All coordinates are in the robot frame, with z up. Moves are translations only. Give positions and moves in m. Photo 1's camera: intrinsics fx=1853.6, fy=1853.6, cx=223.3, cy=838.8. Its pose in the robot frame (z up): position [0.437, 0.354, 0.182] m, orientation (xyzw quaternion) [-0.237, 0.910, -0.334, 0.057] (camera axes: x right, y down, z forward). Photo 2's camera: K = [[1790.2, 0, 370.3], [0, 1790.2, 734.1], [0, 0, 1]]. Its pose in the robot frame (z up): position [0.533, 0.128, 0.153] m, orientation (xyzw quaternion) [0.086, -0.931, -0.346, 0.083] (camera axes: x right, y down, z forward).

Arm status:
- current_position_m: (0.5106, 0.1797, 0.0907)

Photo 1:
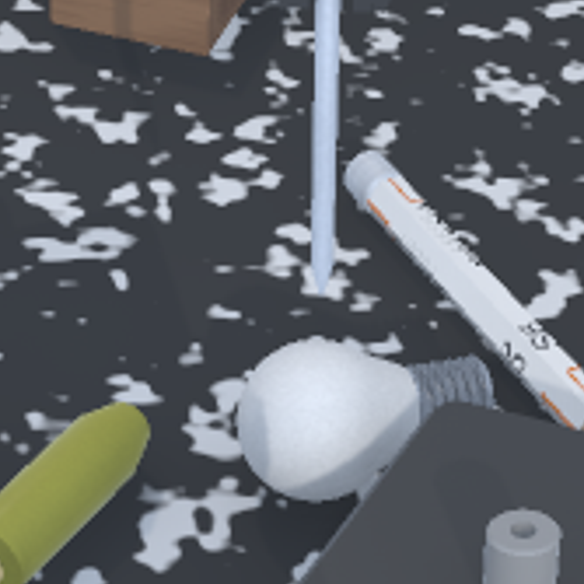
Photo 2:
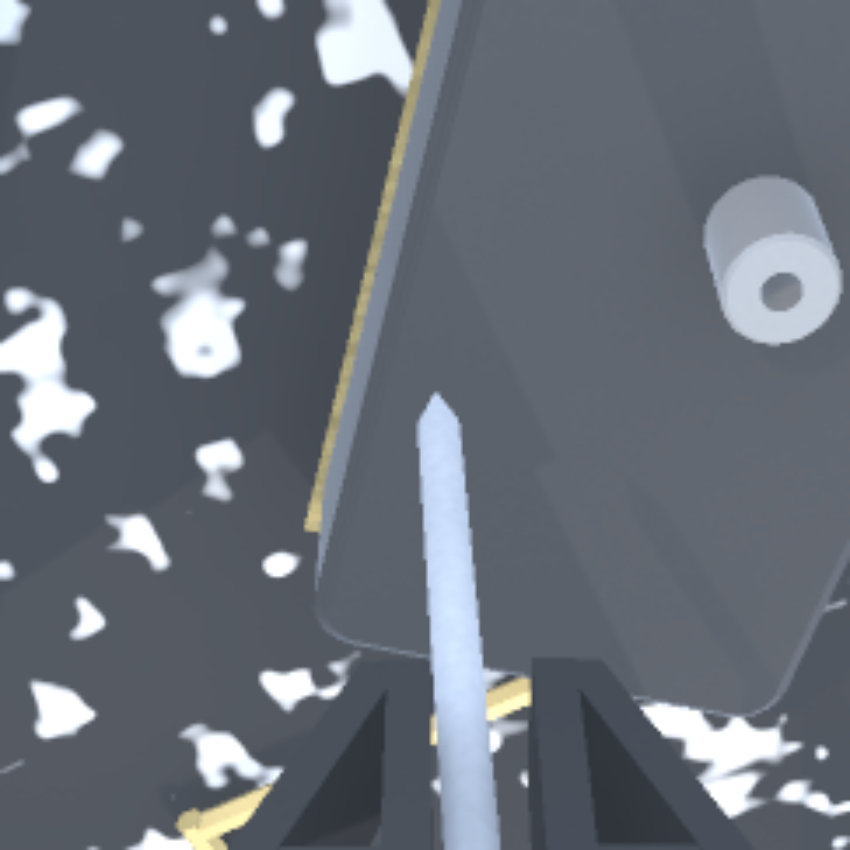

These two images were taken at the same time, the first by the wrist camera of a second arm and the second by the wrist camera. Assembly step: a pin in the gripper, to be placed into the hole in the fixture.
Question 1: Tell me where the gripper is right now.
(0.5106, 0.1797, 0.0907)
